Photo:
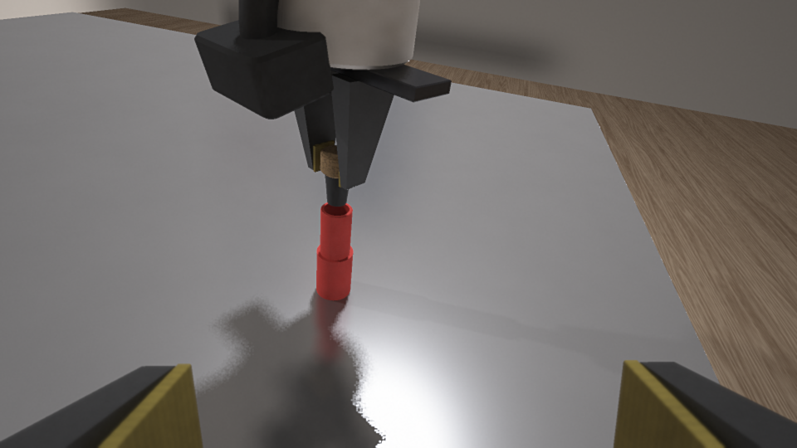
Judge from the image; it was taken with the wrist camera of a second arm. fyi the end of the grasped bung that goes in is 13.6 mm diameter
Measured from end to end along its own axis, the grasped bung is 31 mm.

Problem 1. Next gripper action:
It's lined up and straight, so guide it straight in.
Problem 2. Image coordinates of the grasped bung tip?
[336, 201]
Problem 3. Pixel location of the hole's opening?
[336, 208]
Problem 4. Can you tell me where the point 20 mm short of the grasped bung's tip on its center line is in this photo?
[338, 169]
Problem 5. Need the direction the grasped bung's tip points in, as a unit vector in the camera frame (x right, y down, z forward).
[-0.12, 0.82, 0.55]
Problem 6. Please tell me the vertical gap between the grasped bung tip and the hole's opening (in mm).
5 mm
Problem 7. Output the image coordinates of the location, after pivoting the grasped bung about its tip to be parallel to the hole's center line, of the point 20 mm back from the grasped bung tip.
[338, 169]
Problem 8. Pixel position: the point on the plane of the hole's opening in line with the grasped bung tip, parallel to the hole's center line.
[336, 208]
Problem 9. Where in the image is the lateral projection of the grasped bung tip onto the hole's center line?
[337, 201]
